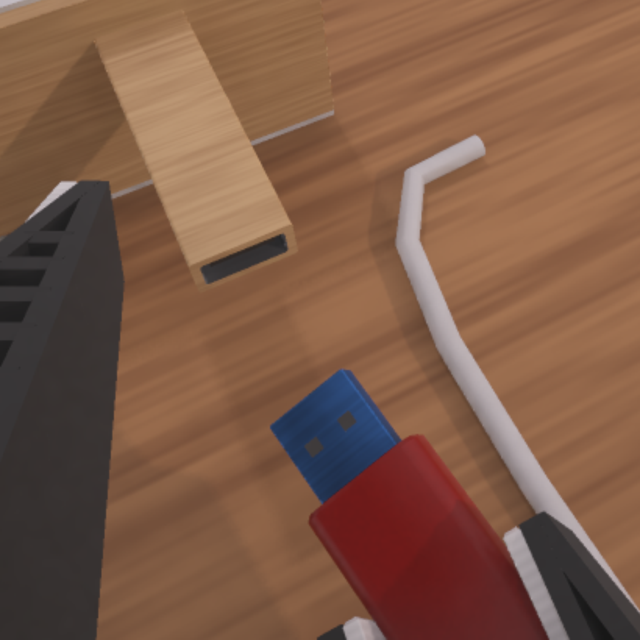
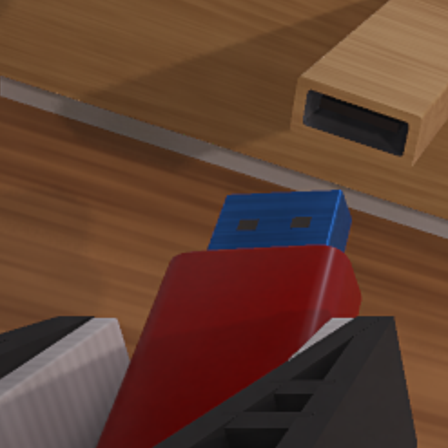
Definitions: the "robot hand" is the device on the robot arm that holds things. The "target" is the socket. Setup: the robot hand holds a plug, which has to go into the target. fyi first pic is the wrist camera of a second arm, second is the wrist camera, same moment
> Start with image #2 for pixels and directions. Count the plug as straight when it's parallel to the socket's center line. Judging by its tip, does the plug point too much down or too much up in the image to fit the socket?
up
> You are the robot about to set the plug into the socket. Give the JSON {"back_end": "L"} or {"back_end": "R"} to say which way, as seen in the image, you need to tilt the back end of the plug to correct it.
{"back_end": "L"}
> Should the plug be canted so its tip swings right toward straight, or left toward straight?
Right
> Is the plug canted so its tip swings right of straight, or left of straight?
Left
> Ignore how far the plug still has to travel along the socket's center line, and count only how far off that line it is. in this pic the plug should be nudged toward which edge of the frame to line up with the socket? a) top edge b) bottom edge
a
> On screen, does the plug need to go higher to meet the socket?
Yes
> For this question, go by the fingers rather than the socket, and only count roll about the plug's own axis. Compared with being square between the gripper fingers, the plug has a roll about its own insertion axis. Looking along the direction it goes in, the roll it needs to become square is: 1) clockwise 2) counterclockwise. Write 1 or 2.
2
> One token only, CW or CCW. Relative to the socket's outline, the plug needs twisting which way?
CW
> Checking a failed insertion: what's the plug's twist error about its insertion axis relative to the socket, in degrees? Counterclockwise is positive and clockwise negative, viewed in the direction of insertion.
20°
